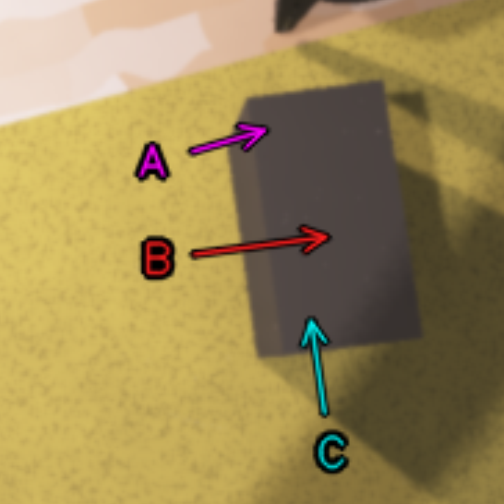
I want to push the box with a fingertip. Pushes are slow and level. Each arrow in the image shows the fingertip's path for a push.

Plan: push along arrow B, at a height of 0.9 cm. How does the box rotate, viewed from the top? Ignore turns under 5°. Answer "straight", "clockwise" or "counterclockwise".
straight
